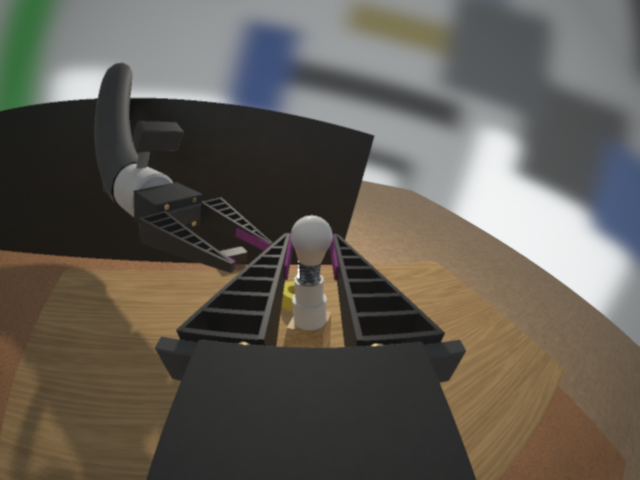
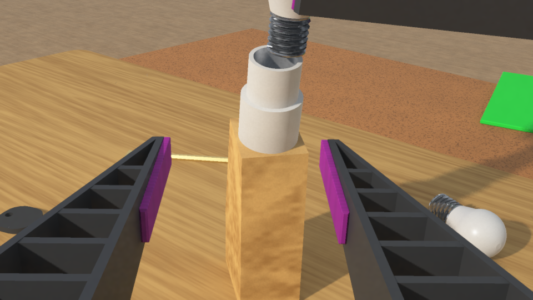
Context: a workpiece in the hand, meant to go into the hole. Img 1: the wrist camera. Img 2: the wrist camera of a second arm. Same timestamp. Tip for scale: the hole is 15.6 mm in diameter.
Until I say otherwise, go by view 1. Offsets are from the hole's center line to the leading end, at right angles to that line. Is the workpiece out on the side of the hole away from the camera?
No
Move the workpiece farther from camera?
Yes
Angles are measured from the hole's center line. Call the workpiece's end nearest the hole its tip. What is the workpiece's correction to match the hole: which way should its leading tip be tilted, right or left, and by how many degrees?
Right, 4 degrees
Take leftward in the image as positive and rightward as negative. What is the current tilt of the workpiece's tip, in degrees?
4°
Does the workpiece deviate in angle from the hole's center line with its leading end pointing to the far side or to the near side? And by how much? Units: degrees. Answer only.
4° to the far side
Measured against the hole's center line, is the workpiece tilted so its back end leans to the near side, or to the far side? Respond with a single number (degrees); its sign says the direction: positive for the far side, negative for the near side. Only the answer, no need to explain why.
-4
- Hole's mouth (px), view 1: x=308, y=279
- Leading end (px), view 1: x=308, y=279
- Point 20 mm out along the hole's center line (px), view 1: x=308, y=250
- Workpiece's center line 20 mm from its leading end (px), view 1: x=310, y=250
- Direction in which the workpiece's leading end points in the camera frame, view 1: [-0.08, 0.91, 0.41]
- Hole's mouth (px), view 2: x=275, y=57
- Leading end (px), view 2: x=286, y=50
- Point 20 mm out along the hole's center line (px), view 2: x=281, y=2
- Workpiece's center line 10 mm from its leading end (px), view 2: x=289, y=22
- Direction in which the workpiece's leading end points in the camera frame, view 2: [-0.10, 0.84, 0.53]
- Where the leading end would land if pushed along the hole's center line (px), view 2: x=285, y=55
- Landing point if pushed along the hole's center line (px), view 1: x=308, y=282
